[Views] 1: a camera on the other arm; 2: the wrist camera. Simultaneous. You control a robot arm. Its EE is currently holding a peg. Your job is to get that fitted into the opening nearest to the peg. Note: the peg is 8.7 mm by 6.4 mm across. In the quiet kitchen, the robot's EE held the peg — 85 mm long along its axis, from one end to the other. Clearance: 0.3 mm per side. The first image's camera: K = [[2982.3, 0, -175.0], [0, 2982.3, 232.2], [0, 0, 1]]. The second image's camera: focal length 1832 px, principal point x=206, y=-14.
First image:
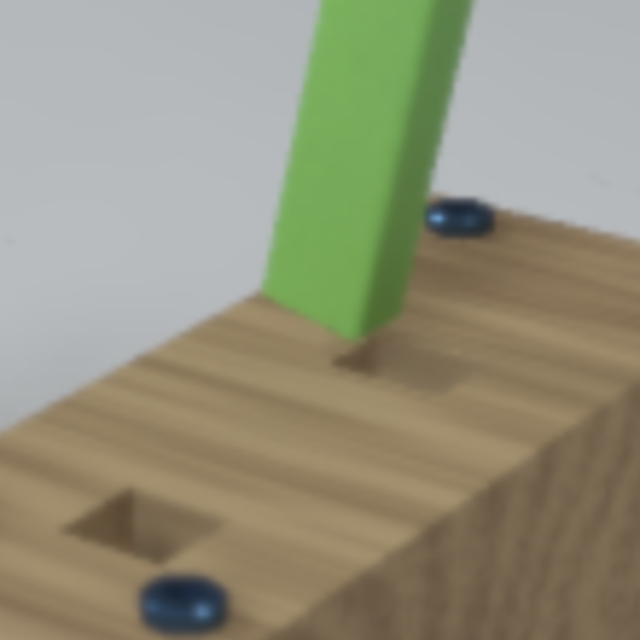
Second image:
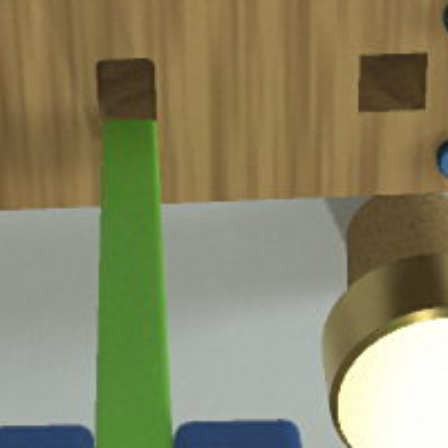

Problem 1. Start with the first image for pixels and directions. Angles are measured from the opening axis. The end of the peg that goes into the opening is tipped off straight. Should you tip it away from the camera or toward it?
toward
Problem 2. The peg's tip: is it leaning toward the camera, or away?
away
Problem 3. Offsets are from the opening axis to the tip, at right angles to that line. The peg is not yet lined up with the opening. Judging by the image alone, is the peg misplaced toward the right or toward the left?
Toward the left
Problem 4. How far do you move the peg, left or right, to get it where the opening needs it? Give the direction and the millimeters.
6 mm right
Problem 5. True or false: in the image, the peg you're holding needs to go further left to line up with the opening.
False
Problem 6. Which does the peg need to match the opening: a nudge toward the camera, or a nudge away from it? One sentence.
It needs a nudge toward the camera.
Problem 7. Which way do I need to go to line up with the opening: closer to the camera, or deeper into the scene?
Closer to the camera.
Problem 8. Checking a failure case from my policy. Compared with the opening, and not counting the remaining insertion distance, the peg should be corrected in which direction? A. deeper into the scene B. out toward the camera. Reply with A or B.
B
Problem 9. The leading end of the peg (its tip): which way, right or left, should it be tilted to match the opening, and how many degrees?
Right, 10°
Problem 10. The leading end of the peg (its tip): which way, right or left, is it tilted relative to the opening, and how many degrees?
Left, 10°
